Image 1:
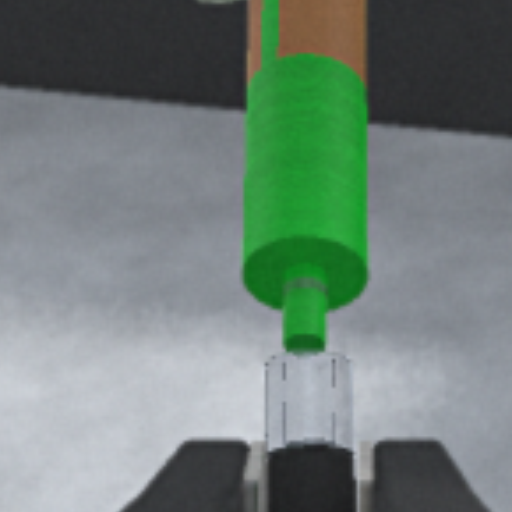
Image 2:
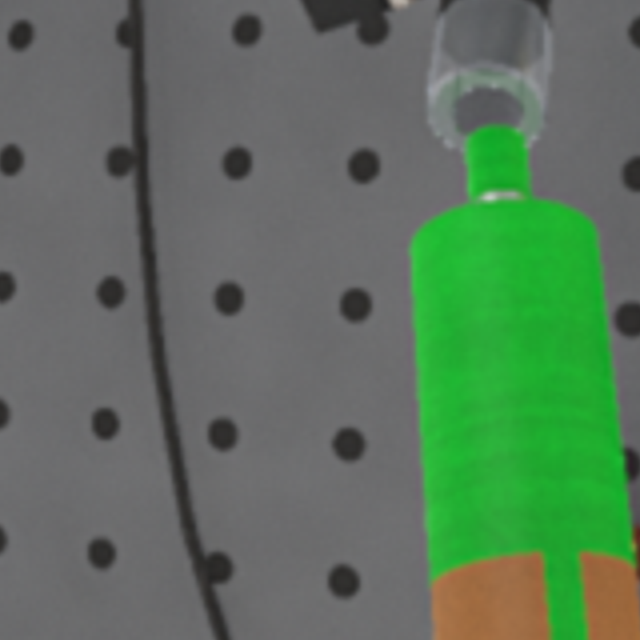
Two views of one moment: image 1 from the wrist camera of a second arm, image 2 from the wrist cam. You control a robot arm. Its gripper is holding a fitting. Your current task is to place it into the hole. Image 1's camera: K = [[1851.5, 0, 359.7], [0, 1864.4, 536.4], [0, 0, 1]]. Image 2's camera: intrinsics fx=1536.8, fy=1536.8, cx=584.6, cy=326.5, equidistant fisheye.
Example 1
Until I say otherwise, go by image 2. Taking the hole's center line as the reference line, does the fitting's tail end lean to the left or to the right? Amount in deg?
7° right

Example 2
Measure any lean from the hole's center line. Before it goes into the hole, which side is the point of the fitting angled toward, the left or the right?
It's angled toward the left.

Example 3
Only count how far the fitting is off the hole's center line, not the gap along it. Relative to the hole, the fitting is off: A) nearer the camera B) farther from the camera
B

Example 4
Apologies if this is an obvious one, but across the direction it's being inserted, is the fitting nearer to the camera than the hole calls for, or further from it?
further

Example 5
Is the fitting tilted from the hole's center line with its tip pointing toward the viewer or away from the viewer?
toward

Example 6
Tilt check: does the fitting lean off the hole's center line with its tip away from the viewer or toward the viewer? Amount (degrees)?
17° toward

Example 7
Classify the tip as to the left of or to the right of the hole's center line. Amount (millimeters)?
1 mm right
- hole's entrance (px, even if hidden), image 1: (308, 361)
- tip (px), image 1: (304, 345)
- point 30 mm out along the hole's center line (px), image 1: (301, 75)
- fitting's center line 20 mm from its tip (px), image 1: (305, 187)
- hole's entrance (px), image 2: (486, 114)
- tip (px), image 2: (495, 141)
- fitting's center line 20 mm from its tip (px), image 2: (517, 398)
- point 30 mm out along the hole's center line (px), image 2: (464, 439)
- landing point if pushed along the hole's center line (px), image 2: (496, 124)
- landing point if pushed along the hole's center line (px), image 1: (305, 364)
